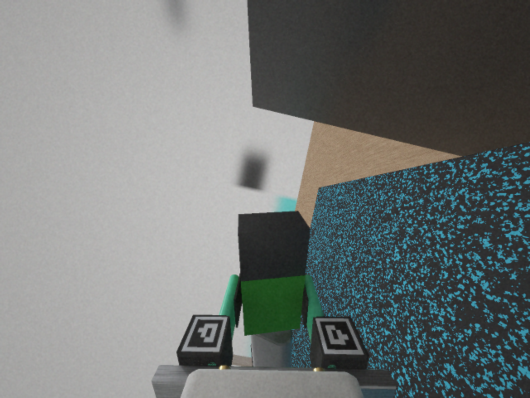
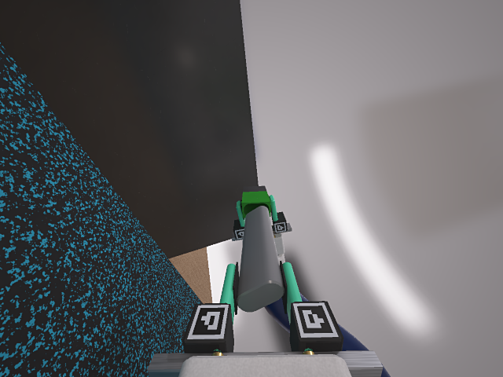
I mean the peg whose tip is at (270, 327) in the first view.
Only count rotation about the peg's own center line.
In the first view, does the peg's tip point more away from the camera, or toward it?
toward

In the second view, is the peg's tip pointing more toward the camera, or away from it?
away

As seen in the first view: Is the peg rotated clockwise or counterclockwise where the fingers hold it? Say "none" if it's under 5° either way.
clockwise

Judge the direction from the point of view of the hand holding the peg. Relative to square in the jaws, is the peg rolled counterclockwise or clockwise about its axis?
counterclockwise
